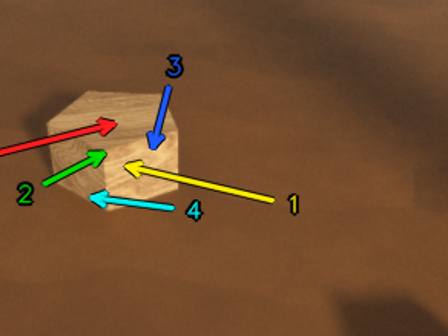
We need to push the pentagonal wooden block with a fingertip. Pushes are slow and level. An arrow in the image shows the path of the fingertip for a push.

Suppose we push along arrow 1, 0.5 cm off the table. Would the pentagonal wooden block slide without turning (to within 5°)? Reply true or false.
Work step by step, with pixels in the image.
The push goes from (272, 200) to (127, 166).
In the image, it goes mostly left.
The center of mass is at (117, 146). Projected to the push's height, it's at (119, 164).
The push's line passes through the center of mass.
Pushing left, through the center of mass, slides it with almost no turn.
Answer: true
